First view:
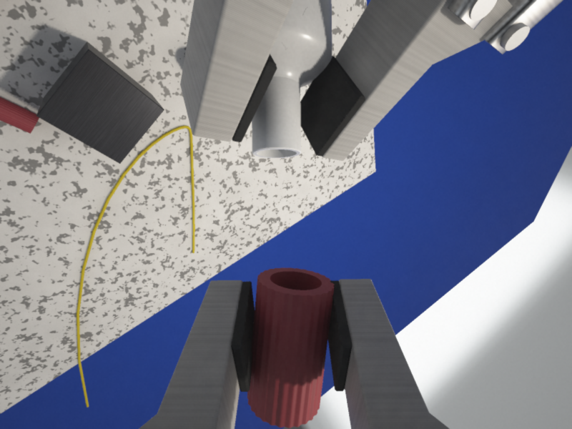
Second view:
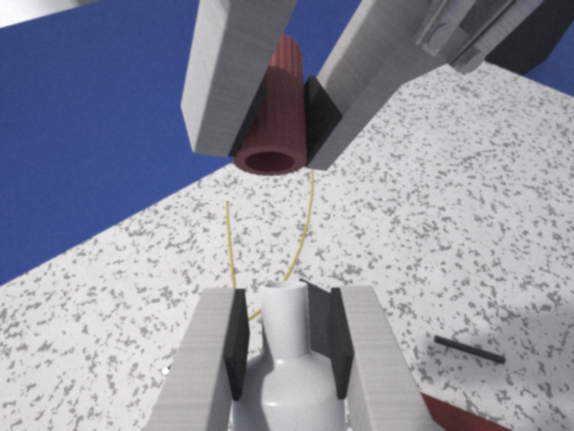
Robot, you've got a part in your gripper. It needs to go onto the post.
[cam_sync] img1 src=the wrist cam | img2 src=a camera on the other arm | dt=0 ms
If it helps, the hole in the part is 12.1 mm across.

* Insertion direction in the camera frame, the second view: [0.04, 1.00, -0.08]

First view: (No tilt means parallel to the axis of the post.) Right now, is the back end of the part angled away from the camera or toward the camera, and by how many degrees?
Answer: Away from the camera, 7 degrees

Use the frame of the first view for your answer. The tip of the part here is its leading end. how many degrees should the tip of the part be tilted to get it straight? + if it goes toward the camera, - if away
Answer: -7°
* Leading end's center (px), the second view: (269, 162)
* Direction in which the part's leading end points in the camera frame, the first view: [0.10, -0.99, -0.12]

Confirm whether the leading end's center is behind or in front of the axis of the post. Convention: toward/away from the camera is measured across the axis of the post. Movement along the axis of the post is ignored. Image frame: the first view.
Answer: In front

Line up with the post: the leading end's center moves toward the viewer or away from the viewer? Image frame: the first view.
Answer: Away
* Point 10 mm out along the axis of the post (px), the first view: (277, 195)
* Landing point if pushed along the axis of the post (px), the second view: (274, 287)
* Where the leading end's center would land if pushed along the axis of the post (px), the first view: (294, 151)
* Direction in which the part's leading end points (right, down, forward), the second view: [0.02, 0.97, -0.23]

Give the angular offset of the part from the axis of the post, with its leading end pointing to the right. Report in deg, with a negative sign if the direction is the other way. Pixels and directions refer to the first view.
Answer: 6

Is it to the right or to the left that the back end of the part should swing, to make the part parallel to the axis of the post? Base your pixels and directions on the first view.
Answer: Right
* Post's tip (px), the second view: (283, 284)
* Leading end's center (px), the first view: (295, 279)
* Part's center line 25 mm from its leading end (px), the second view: (269, 74)
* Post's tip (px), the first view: (276, 153)
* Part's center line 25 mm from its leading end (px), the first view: (285, 378)
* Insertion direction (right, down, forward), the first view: [-0.01, -1.00, -0.01]
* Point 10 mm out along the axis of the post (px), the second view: (282, 244)
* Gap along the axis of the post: 3.0 cm
